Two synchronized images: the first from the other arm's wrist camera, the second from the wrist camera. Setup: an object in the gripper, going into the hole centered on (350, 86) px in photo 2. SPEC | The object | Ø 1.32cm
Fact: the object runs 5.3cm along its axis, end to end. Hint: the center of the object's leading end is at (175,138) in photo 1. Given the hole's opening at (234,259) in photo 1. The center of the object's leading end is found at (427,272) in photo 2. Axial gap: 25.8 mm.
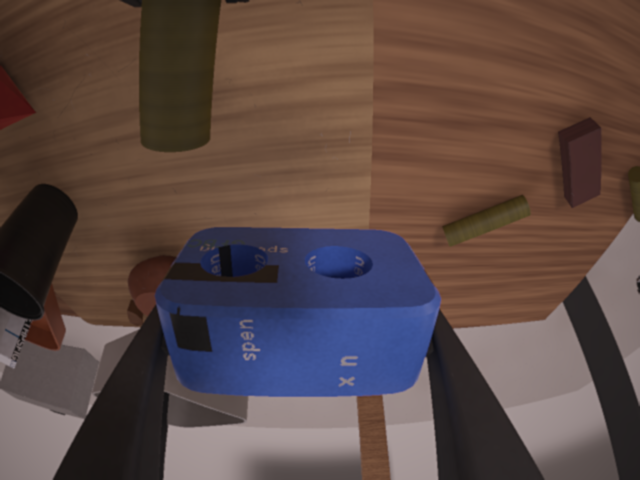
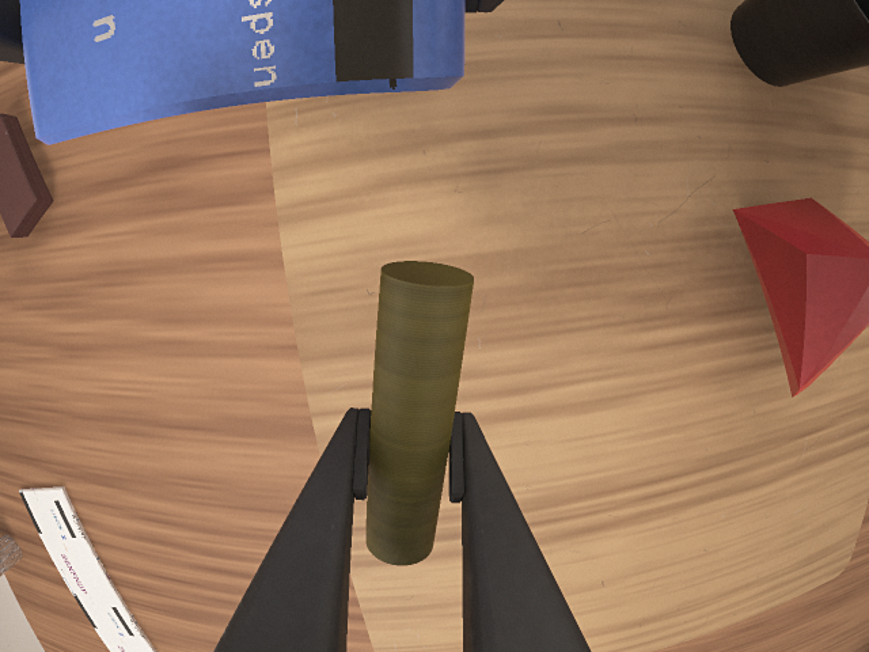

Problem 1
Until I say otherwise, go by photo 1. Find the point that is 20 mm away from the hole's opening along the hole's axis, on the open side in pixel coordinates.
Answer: (229,165)
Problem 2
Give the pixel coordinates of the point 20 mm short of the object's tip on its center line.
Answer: (179,29)
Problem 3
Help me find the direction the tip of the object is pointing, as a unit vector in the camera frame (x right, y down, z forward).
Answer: [-0.17, 0.80, 0.57]
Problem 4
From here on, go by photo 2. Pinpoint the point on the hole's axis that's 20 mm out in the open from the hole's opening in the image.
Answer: (359,228)
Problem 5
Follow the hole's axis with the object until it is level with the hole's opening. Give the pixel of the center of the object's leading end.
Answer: (425,84)
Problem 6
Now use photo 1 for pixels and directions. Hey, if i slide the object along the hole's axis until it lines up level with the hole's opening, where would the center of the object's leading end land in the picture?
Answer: (187,263)
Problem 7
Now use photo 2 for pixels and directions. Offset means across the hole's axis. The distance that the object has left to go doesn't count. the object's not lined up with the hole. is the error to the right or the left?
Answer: to the right
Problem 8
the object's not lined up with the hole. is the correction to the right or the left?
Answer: to the left
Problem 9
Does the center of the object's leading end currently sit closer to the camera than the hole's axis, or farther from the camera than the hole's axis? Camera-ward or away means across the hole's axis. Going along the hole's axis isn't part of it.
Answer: closer
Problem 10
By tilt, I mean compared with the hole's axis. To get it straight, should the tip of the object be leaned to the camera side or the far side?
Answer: Lean it 11° to the camera side.
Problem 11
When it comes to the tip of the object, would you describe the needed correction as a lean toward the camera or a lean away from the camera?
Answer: Toward
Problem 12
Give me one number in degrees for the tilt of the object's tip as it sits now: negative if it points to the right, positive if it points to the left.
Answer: -8°
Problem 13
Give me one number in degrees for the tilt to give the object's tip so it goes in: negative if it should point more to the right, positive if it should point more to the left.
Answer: +8°
